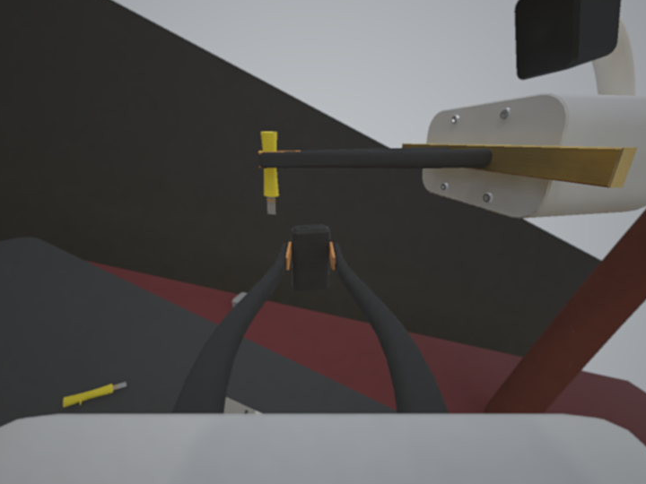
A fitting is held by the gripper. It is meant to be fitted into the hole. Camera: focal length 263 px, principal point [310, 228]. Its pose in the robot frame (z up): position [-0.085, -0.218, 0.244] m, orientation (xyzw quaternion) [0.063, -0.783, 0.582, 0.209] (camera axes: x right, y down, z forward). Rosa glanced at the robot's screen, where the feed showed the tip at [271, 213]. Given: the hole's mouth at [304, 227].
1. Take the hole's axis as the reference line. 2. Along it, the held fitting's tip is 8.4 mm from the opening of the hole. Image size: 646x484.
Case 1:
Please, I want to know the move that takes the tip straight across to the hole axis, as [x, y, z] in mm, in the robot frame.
[-15.4, 0.1, 6.8]

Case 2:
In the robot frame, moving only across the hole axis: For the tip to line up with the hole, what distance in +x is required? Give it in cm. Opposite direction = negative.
-1.54

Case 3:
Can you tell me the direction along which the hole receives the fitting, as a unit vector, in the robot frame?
[-0.40, 0.00, -0.91]

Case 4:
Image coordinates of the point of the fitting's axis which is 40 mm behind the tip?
[268, 132]

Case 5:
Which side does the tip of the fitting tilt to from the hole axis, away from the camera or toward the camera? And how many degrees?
Away, 5 deg

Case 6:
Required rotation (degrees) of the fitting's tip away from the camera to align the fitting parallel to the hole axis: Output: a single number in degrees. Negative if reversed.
-5

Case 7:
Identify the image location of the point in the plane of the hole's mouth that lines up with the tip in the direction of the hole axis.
[272, 229]

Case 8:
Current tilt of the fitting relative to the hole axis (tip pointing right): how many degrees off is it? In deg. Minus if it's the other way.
-1

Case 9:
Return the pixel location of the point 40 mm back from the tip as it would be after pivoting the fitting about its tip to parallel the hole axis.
[268, 132]

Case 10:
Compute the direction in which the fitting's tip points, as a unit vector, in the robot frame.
[-0.39, -0.09, -0.91]

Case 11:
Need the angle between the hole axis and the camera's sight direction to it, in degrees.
72 deg

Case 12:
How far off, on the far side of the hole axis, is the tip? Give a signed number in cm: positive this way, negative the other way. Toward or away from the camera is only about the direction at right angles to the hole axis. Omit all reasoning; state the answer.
-0.08

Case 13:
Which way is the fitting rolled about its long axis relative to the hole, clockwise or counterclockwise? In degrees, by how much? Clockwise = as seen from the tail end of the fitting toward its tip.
Can't tell exactly from this view: probably between 70 deg clockwise and 16 deg clockwise. A closer look or another angle would help.
